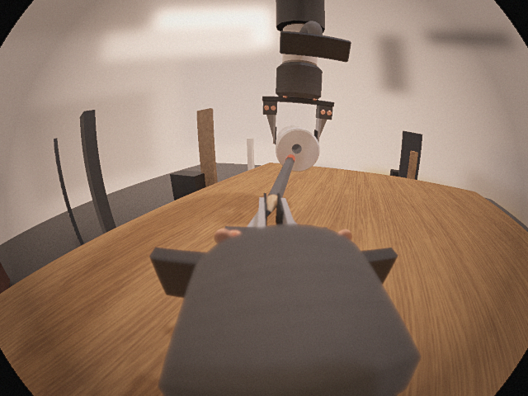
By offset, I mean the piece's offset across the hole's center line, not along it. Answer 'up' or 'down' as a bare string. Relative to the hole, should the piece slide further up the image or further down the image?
up

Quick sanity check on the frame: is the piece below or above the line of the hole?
Below

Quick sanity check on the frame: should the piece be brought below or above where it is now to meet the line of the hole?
Above

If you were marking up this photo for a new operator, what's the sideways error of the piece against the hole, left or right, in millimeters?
Left, 6 mm

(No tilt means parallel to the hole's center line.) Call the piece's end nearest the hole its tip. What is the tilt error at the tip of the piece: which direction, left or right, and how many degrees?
Right, 10°

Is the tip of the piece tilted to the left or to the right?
The tip is tilted to the right.

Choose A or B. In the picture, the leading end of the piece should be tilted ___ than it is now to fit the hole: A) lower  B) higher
A

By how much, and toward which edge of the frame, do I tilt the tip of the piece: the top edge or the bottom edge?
2° toward the bottom edge

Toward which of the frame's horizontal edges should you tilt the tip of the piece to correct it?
Toward the bottom edge
